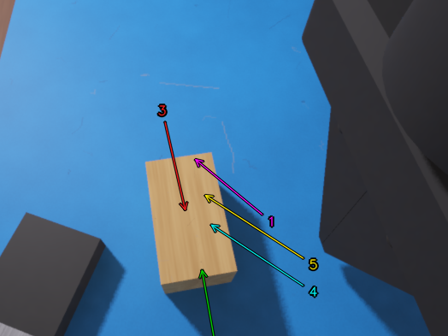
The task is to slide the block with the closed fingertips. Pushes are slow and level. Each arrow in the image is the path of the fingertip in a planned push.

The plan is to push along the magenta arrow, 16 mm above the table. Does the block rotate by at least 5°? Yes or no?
Yes
